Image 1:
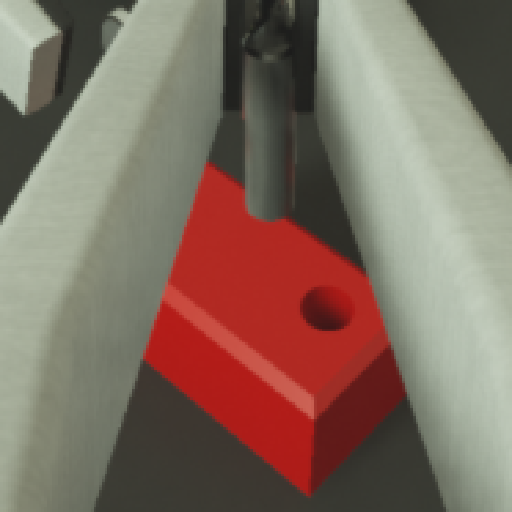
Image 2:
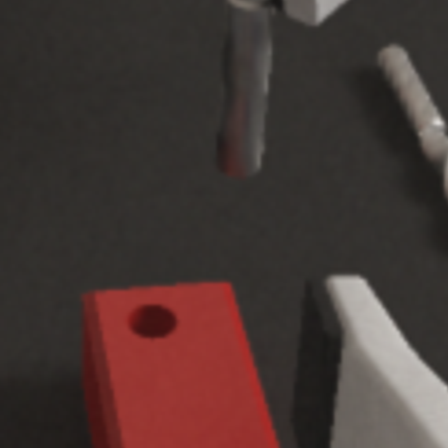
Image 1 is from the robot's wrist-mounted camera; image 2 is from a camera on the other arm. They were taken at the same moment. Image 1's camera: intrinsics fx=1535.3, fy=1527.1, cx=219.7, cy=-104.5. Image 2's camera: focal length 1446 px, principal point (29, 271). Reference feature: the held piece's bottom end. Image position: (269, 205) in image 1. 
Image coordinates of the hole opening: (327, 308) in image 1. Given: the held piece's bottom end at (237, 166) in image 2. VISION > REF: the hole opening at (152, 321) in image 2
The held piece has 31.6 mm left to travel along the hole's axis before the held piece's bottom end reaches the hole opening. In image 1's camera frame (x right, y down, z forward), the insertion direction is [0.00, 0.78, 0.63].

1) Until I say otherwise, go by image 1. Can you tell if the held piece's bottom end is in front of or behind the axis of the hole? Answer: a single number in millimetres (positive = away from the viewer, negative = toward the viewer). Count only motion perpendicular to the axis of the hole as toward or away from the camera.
-7.3
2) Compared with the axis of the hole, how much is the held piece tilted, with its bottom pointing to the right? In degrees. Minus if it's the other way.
1
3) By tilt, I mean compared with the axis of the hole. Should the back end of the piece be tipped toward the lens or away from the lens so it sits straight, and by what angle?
Toward the lens, 2°
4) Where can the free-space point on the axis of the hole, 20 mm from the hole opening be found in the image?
(333, 222)
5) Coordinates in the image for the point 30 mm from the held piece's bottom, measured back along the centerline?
(270, 37)
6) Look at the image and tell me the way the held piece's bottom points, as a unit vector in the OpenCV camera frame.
[0.02, 0.80, 0.60]
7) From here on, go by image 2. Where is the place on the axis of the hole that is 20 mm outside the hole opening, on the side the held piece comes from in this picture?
(156, 224)
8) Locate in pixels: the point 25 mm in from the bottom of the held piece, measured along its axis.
(249, 21)
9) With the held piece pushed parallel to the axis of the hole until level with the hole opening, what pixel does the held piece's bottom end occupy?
(223, 325)
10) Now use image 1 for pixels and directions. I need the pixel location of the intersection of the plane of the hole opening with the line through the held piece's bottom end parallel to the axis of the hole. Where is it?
(266, 346)
